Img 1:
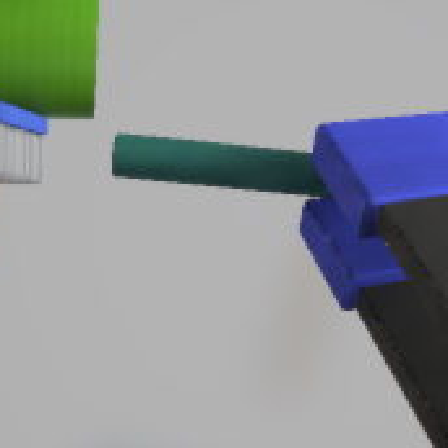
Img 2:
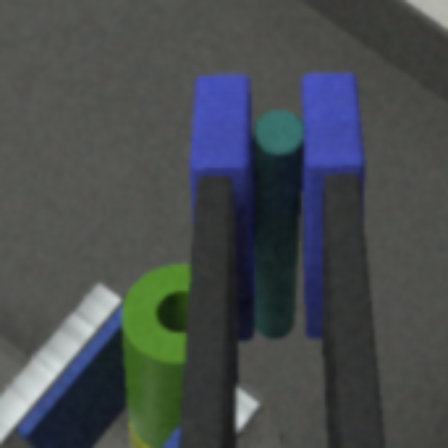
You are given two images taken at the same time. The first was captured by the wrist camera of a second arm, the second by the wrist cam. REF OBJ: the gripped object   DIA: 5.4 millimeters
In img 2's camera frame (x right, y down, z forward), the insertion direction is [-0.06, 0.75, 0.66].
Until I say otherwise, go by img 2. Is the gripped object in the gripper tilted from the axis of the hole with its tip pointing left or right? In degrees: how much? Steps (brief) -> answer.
Tip at [274, 321]
30 mm back along its center line: [277, 213]
If it were straight, that would be at [284, 172]
The difference has a component of 7.9 px left
At about 8.55 px/mm, that's 7.9 / 8.55 = 0.9 mm
Its tail end leans asin(0.9 / 30) = 2° that way, so its tip points right
Final answer: Right, 2°
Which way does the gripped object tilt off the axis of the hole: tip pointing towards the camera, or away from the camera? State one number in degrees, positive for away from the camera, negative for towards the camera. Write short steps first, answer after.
Tip at [274, 321]
30 mm back along its center line: [277, 213]
If it were straight, that would be at [284, 172]
The difference has a component of 37.6 px towards the camera
At about 6.6 px/mm, that's 37.6 / 6.6 = 5.7 mm
Its tail end leans asin(5.7 / 30) = 11° that way, so its tip points away from the camera
Final answer: 11
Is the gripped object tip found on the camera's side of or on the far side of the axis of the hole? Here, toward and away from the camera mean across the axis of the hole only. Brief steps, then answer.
Img 2: tip at [274, 321], hole at [181, 311]
Img 1: tip at [114, 154], hole at [95, 50]
Let g be the gap along the axis, d the offset away from img 2's camera, and s the offset to the right in img 2
s ≈ 12.7 mm
In img 2 it looks -1.7 mm out along the axis: 0.57 g + 0.82 d - 0.05 s = -1.7
In img 1 it looks 2.8 mm out along the axis: 1.0 g - 0.03 d - 0.01 s = 2.8
Solving: g = 2.8 mm, d = -3.3 mm
Final answer: Camera's side
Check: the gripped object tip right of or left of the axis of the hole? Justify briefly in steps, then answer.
Tip at [274, 321], hole at [181, 311]
Gap along the axis ≈ 2.9 mm
Pushed straight in, it lands at [273, 333]
Its miss has a component of 93.2 px right
Scale that way ≈ 7.35 px/mm
Offset = 93.2 / 7.35 = 12.7 mm
Final answer: Right
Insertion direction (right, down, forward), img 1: [-0.96, 0.00, -0.29]
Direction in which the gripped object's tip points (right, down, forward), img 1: [-0.99, -0.10, -0.13]
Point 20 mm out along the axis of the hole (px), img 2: [179, 218]
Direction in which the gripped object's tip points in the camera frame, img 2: [-0.03, 0.61, 0.79]
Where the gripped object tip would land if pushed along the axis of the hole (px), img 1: [91, 154]
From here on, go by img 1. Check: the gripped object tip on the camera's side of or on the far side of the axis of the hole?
Far side
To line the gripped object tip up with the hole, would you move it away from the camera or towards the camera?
Towards
